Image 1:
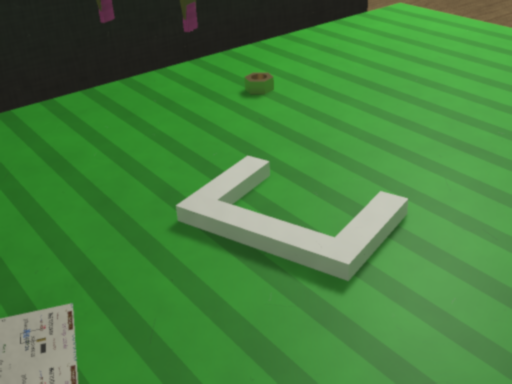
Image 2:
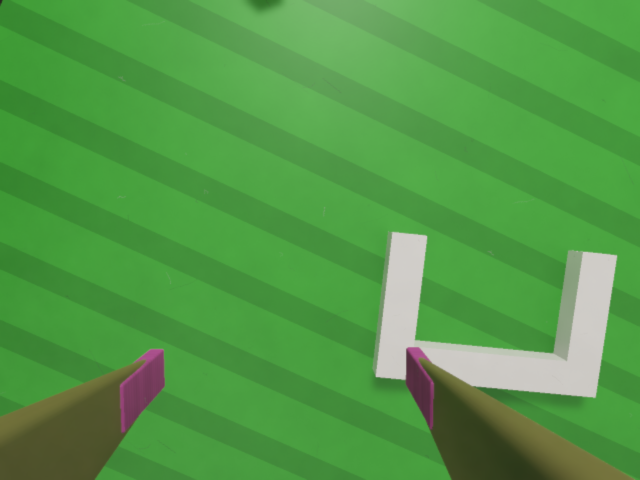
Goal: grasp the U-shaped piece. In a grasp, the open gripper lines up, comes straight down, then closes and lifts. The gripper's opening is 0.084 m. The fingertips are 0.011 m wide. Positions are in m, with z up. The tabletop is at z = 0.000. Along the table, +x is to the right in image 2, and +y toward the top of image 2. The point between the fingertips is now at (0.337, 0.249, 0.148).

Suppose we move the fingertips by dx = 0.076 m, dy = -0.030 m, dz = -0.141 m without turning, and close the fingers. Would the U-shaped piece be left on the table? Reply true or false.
false
